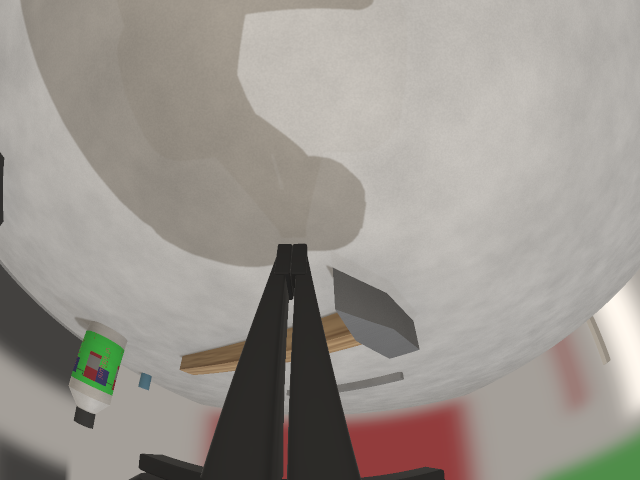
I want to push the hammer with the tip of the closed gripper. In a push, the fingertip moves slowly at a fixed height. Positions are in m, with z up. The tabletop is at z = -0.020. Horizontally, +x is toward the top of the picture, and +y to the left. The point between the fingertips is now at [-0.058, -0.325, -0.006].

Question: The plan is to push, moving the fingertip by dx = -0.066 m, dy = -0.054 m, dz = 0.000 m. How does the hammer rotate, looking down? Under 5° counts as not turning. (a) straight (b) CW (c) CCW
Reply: b

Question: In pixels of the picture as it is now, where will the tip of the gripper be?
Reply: [384, 322]

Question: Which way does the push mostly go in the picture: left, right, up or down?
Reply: right

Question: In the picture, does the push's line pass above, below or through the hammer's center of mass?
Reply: Above it

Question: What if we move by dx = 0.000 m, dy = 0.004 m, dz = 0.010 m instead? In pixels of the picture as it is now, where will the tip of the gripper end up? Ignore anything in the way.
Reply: [284, 276]

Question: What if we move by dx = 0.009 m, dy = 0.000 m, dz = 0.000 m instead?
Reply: [292, 243]

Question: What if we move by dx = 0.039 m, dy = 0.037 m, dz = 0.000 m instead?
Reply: [185, 187]
